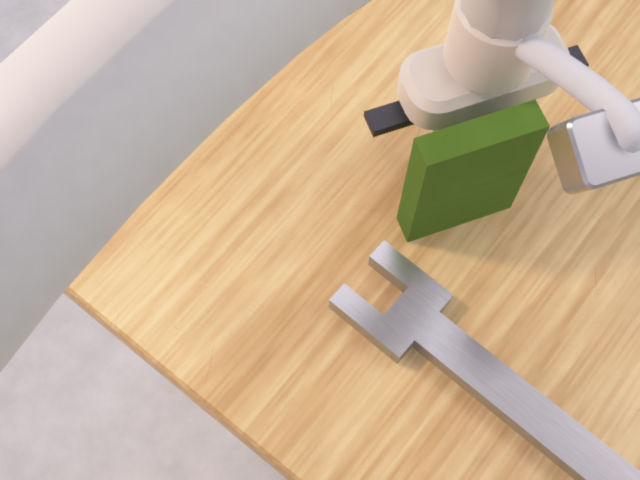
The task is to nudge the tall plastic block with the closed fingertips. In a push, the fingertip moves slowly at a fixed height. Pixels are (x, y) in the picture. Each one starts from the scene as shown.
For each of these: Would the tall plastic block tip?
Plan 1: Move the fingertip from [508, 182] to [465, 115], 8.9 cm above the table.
Yes
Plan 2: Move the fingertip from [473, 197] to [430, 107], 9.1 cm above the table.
Yes
